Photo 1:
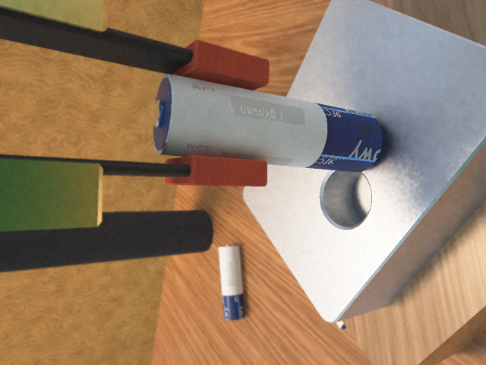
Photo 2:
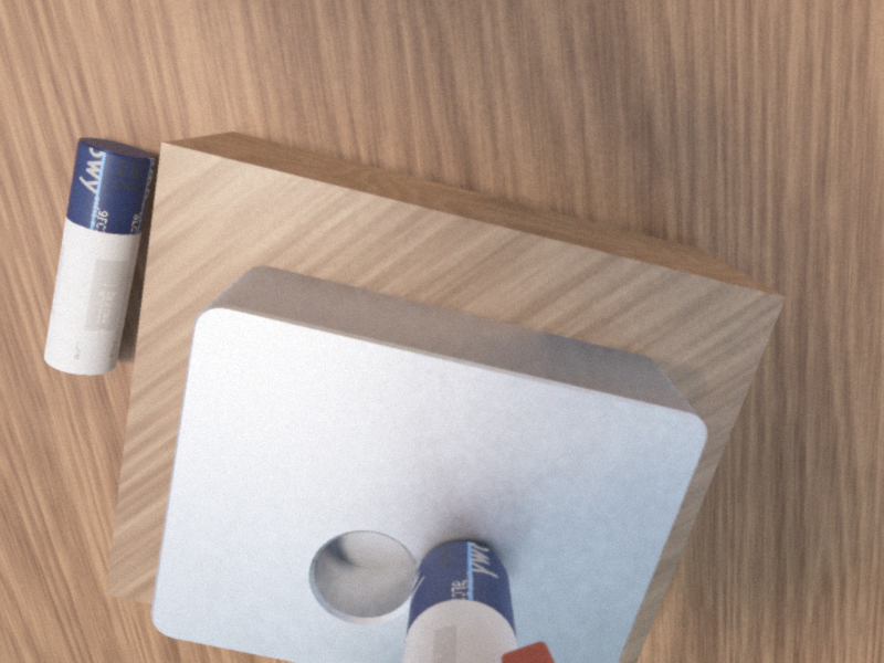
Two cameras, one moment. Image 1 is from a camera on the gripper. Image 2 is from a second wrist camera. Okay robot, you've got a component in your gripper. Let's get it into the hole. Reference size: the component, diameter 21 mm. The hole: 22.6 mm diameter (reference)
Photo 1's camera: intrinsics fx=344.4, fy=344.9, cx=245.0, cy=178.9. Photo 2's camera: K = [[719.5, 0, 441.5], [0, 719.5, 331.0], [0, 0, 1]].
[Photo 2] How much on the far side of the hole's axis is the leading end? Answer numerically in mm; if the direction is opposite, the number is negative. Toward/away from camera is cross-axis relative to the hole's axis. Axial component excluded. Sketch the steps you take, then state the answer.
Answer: Photo 2: leading end at x=461, y=585, hole at x=364, y=578
Photo 1: leading end at x=359, y=142, hole at x=343, y=197
Let g be the gap along the axis, d the offset away from photo 2's camera, and s the offset to the right in photo 2
s ≈ 21.2 mm
In photo 2 it looks -1.5 mm out along the axis: 0.6 g + 0.79 d - 0.08 s = -1.5
In photo 1 it looks -5.6 mm out along the axis: 0.64 g - 0.67 d - 0.39 s = -5.6
Solving: g = 2.5 mm, d = -1.6 mm
So: -1.6
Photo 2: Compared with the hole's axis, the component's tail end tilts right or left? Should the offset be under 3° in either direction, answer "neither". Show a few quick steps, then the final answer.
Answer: Leading end at x=461, y=585
20 mm back along its center line: x=461, y=640
If it were straight, that would be at x=463, y=653
The difference has a component of 3.5 px left
At about 5.25 px/mm, that's 3.5 / 5.25 = 0.7 mm
Its tail end leans asin(0.7 / 20) = 2° that way, so its leading end points right
So: neither
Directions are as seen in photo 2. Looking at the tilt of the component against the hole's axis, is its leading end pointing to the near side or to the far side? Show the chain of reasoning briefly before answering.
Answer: If it were straight, the component would be seen about 37° from end-on
It's seen about 29° from end-on
Its tail end leans 37 - 29 = 8° to the near side, so its leading end points to the far side
So: far side
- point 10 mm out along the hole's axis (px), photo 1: x=325, y=197
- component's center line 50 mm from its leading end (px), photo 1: x=230, y=124
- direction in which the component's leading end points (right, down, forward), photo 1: [0.89, 0.06, 0.45]
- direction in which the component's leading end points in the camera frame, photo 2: [0.03, -0.17, 0.98]
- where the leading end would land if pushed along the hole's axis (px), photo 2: x=460, y=578
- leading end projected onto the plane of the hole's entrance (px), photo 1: x=363, y=143
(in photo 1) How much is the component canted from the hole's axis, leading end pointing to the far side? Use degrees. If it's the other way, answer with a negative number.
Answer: -8
